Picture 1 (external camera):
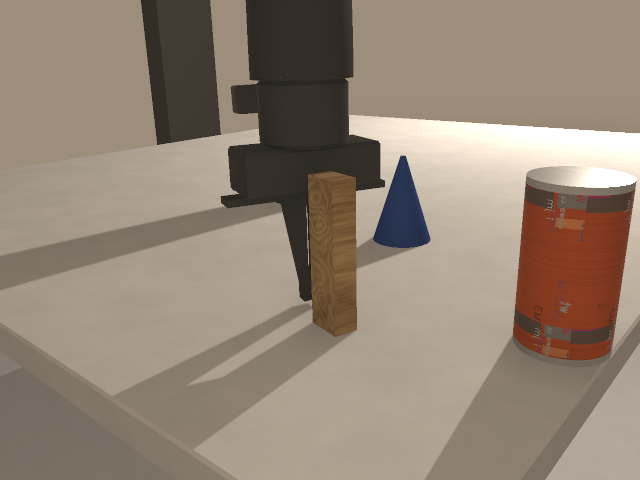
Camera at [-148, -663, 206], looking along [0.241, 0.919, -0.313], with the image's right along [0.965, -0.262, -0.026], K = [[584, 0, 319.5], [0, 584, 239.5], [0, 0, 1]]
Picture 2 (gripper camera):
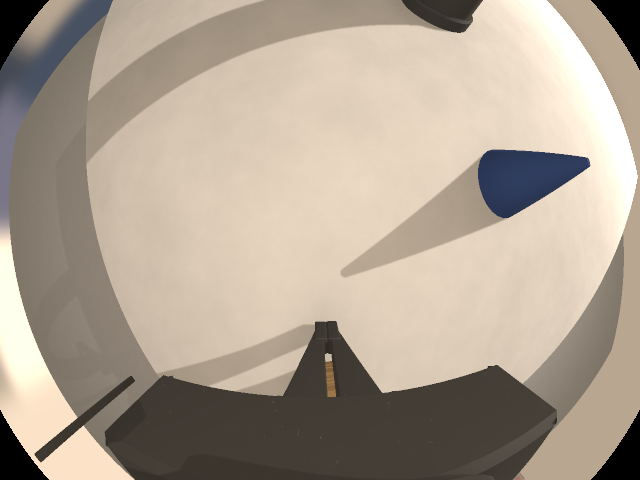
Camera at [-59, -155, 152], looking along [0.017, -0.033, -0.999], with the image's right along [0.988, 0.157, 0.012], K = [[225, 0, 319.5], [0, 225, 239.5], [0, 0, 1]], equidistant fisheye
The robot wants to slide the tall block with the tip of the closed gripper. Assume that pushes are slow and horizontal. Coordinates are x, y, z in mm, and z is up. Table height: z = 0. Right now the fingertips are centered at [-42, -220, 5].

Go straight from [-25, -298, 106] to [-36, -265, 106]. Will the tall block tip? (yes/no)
yes
